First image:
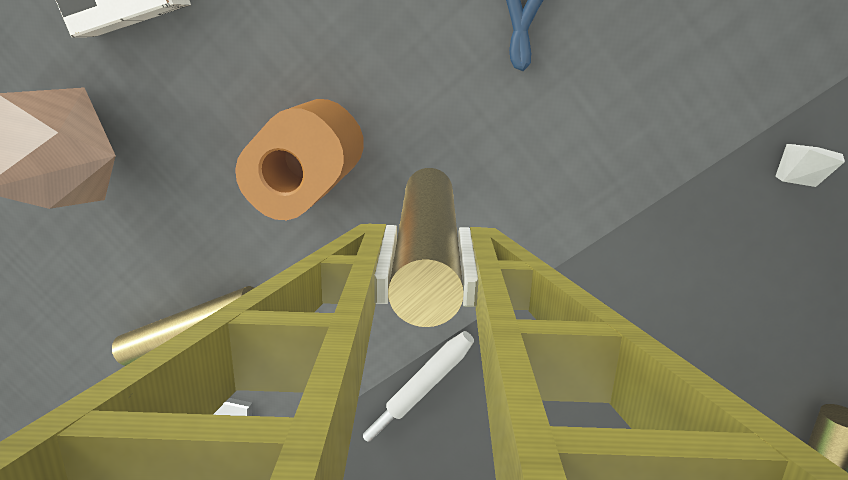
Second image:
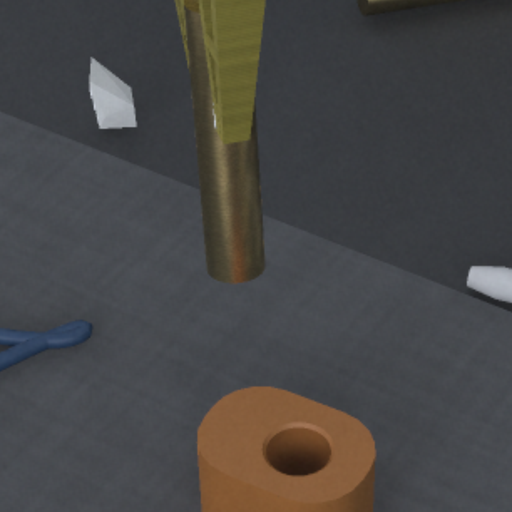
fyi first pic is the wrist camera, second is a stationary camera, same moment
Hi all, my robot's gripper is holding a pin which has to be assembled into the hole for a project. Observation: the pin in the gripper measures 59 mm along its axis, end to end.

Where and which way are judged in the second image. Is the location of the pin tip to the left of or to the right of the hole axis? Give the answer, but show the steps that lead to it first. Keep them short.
Tip at [236, 267], hole at [298, 448]
Gap along the axis ≈ 9.1 mm
Pushed straight in, it lands at [237, 299]
Its miss has a component of 57.2 px to the left
Scale that way ≈ 4.98 px/mm
Offset = 57.2 / 4.98 = 11.5 mm
Final answer: Left
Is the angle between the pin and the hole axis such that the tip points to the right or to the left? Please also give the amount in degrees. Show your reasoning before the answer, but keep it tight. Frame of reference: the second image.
Tip at [236, 267]
20 mm back along its center line: [229, 183]
If it were straight, that would be at [232, 191]
The difference has a component of 3.1 px to the left
At about 5.02 px/mm, that's 3.1 / 5.02 = 0.6 mm
Its back end leans asin(0.6 / 20) = 2° that way, so its tip points to the right
Final answer: 2° right
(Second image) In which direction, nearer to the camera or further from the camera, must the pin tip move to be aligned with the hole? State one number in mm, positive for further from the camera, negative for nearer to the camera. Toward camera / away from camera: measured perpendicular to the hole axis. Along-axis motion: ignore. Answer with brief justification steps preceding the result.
The second image: tip at [236, 267], hole at [298, 448]
The first image: tip at [429, 190], hole at [281, 172]
Let g be the gap along the axis, d the offset away from the second image's camera, and s the offset to the right in the second image
s ≈ -11.5 mm
In the second image it looks 37.5 mm out along the axis: 0.67 g + 0.74 d + 0.02 s = 37.5
In the first image it looks -29.3 mm out along the axis: 0.46 g - 0.61 d + 0.65 s = -29.3
Solving: g = 9.2 mm, d = 42.7 mm
Final answer: -42.7
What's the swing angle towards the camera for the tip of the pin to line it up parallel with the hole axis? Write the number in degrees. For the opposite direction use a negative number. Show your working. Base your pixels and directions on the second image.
If it were straight, the pin would be seen about 49° from end-on
It's seen about 57° from end-on
Its back end leans 57 - 49 = 8° further from the camera, so its tip points nearer to the camera
Final answer: -8
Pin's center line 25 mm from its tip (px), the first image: [428, 223]
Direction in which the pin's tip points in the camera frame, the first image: [0.02, -0.36, 0.93]
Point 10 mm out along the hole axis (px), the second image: [298, 412]
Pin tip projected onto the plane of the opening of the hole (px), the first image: [434, 181]
